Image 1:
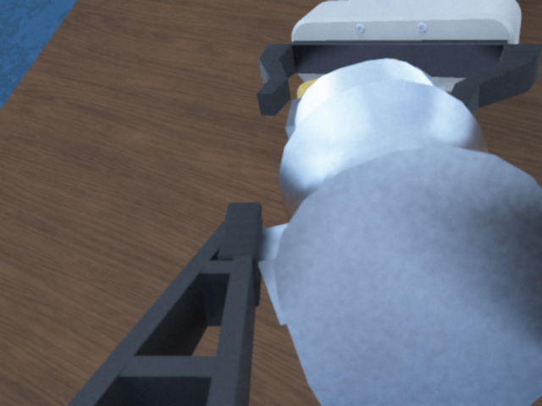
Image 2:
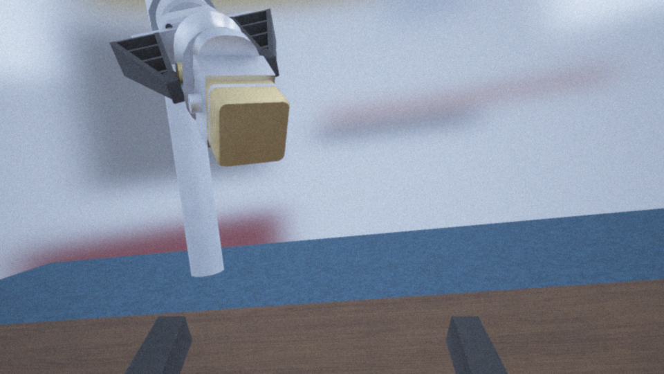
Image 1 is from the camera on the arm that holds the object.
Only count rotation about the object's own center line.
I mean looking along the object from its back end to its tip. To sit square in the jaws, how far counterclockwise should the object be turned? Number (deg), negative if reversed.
-14.5

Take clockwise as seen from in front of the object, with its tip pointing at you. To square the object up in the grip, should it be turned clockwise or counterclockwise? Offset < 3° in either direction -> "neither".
Counterclockwise

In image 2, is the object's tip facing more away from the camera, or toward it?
Toward
